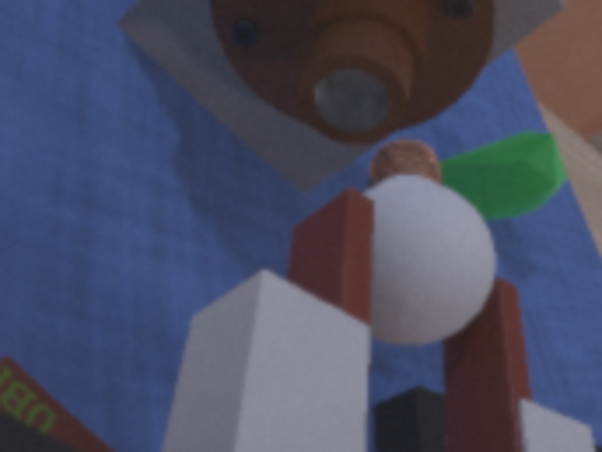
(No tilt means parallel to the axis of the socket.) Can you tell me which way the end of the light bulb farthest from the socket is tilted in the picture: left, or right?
Right
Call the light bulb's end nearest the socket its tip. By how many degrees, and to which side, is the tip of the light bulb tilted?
5.2° to the left
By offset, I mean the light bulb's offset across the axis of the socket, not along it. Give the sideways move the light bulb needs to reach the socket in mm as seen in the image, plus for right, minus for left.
-11.2 mm
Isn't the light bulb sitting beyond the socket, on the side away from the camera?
Yes
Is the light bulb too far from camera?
Yes
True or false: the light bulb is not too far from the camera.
False
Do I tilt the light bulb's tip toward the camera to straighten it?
Yes.
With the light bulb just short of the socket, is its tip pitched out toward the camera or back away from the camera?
Back away from the camera
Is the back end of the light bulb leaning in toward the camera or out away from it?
toward
